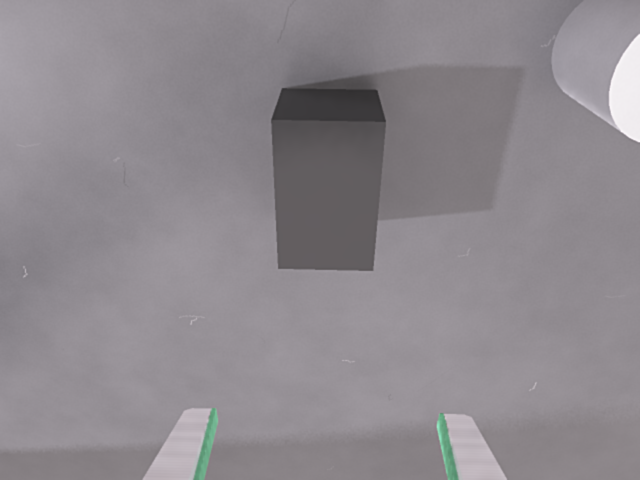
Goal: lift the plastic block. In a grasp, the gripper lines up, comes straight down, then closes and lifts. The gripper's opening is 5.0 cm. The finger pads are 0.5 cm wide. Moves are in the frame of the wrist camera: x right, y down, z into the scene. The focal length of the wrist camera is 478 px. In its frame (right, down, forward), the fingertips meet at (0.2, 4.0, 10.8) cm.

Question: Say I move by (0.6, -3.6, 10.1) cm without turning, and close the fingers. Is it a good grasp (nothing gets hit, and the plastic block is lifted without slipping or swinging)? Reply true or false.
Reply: false

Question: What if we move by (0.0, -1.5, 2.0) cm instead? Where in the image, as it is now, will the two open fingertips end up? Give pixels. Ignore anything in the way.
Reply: (233, 331) and (419, 334)

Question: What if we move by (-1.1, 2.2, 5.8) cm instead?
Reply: (221, 417) and (365, 420)

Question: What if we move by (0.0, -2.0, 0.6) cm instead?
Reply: (222, 320) and (431, 324)

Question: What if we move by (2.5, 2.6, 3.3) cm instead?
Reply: (324, 460) and (494, 464)
